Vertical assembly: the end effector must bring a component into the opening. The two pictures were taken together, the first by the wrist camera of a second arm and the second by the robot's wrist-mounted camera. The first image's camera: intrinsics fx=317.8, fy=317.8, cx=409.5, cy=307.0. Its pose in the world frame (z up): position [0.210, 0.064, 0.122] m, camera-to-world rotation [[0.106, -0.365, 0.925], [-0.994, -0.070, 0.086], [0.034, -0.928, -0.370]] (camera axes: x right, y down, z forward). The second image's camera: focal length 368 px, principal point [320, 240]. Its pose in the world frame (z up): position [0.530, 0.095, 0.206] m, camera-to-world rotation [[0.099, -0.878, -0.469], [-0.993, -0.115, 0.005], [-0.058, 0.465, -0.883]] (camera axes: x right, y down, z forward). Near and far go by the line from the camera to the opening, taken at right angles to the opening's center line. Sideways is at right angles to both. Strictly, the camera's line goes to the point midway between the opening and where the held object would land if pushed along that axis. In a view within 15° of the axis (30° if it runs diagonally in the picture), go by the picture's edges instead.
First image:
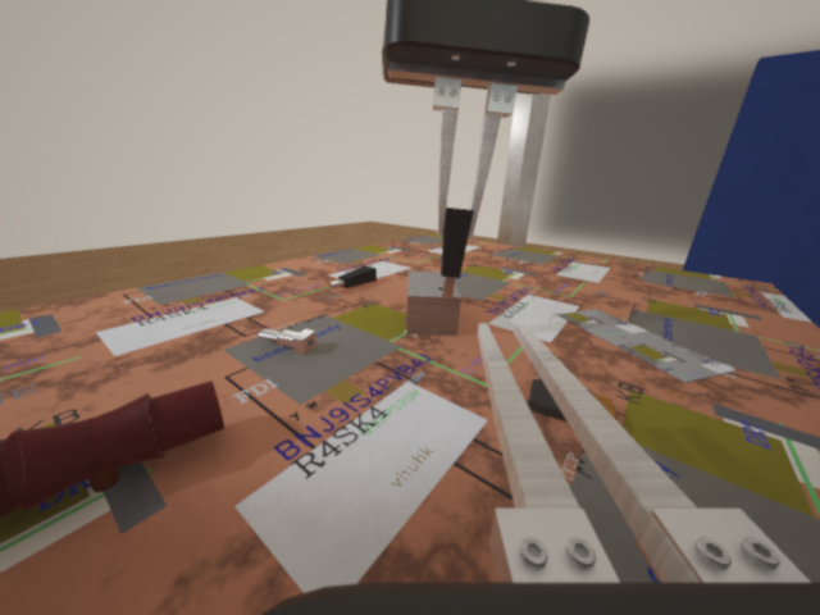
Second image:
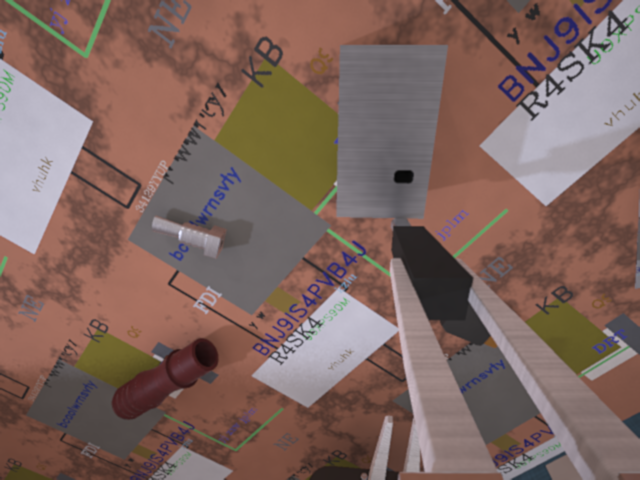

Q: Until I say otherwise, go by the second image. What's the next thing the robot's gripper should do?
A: Swing the component's tail end 5 degrees left and 2 degrees away from the camera, pivoting on its tip. Move the component 9.7 mm right and 22.3 mm toward the camera. Then guide it straight in.
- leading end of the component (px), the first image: [447, 297]
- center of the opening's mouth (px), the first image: [443, 288]
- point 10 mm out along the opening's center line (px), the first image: [444, 277]
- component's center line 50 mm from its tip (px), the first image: [455, 234]
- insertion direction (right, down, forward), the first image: [-0.03, 0.93, 0.37]
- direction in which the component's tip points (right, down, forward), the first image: [-0.09, 0.95, 0.31]
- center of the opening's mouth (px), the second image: [403, 176]
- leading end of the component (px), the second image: [399, 223]
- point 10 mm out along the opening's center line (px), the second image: [406, 183]
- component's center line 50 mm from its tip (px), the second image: [425, 272]
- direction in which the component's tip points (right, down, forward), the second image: [0.00, -0.41, 0.91]
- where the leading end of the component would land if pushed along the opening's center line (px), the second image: [399, 223]
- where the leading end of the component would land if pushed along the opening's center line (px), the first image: [447, 298]

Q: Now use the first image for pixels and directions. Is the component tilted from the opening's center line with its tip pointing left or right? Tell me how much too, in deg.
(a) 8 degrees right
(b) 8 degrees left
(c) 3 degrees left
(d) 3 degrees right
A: c

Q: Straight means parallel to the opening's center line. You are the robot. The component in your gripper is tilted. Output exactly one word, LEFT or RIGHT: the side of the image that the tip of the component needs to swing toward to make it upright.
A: RIGHT

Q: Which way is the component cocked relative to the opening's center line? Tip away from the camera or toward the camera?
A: toward

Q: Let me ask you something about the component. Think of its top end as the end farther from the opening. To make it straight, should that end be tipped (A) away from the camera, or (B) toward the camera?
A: B
